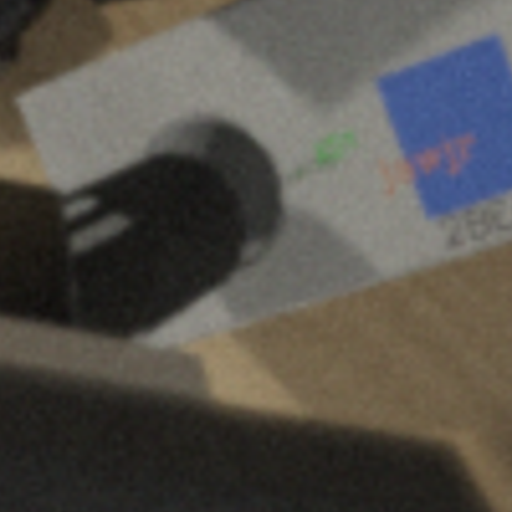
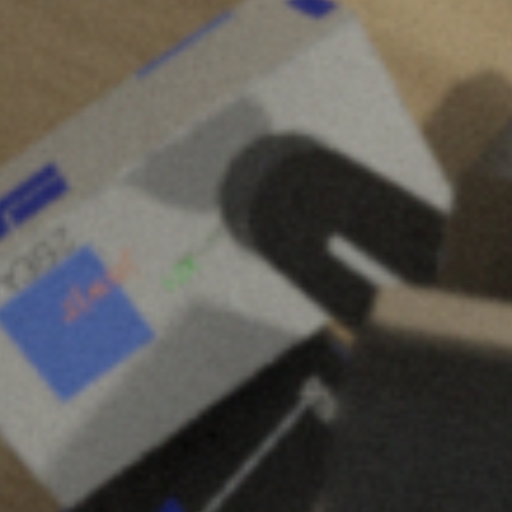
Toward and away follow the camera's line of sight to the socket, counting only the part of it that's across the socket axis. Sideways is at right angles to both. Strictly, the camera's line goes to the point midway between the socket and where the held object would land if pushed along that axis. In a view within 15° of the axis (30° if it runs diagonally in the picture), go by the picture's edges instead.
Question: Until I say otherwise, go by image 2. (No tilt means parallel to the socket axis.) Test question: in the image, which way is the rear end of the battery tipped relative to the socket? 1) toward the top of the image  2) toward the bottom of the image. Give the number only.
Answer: 1
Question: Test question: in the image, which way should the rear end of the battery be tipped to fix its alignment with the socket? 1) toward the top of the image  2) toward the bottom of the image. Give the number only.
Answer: 2
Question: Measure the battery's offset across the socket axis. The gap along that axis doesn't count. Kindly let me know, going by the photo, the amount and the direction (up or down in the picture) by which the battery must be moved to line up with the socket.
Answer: Down, 2 mm
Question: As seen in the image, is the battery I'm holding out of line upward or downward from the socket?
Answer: upward
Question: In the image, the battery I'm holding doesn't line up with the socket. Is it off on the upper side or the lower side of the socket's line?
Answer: upper
